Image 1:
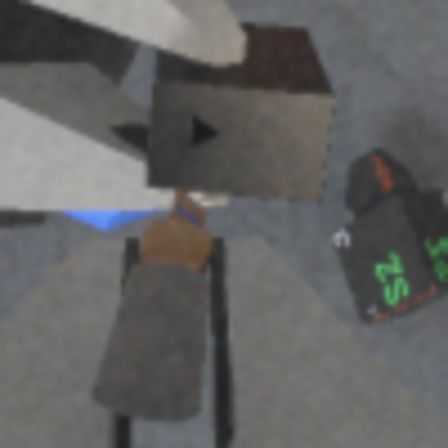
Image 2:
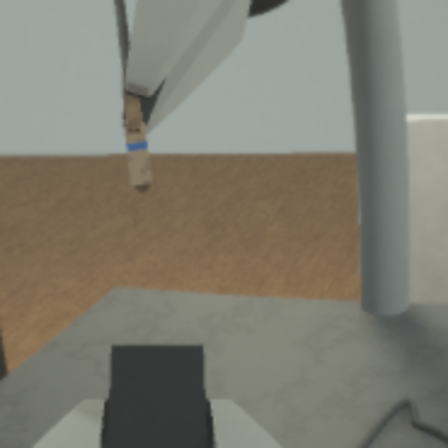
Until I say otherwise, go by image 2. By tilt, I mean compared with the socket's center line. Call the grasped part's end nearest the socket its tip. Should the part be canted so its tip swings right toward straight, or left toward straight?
Left

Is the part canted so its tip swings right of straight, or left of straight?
Right

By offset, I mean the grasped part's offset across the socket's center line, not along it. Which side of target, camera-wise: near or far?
Near.

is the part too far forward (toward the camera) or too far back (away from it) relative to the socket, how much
too far forward, 3.0 mm

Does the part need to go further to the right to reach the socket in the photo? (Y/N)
Y

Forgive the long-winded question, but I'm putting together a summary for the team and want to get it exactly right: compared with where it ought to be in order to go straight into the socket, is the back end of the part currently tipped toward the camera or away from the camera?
Toward

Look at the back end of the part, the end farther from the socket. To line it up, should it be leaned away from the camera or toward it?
Away

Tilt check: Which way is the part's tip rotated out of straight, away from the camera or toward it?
The tip is rotated 3° away from the camera.
